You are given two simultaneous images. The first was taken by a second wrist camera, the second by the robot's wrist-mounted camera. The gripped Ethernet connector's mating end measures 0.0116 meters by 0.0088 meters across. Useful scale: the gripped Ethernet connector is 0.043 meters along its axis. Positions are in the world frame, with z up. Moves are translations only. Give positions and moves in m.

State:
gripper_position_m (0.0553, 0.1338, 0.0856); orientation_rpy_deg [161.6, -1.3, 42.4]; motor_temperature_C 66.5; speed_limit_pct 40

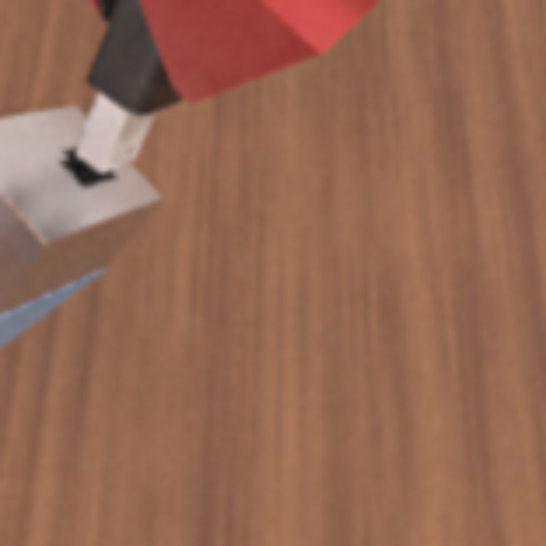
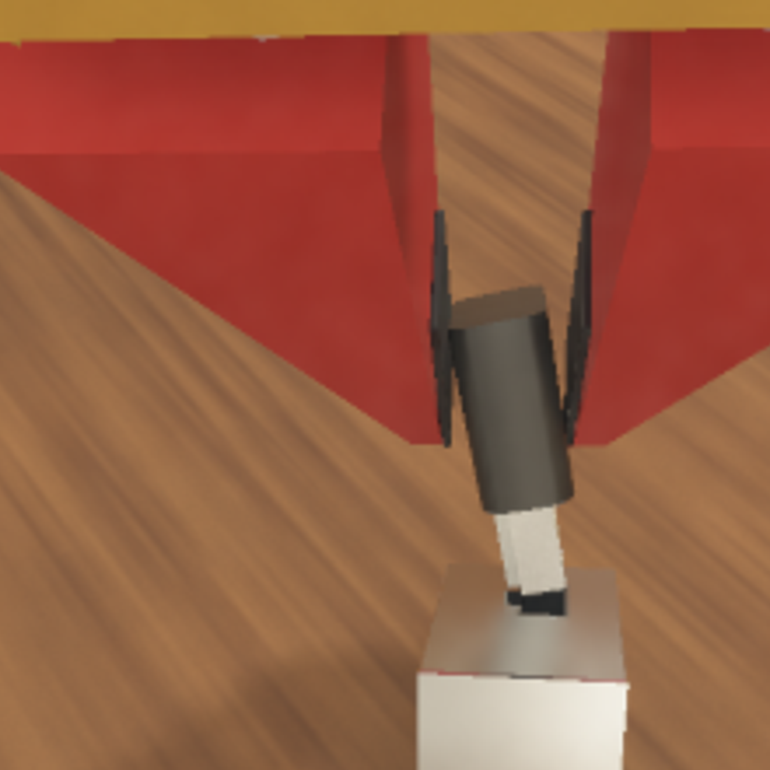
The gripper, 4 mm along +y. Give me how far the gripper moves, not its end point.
(0.0000, 0.0040, 0.0000)
